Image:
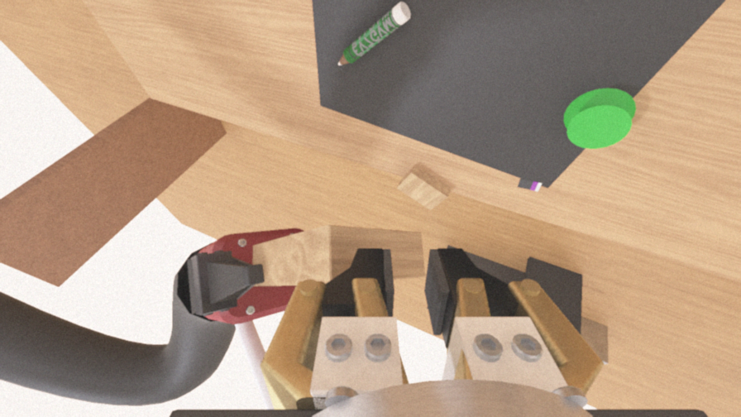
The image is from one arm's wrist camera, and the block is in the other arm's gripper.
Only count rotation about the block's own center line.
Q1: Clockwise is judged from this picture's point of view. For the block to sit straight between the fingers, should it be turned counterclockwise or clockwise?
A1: counterclockwise
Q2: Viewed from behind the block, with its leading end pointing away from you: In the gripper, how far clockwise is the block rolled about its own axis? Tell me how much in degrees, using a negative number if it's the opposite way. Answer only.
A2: -8
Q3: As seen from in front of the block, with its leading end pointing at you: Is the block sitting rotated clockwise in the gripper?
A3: yes
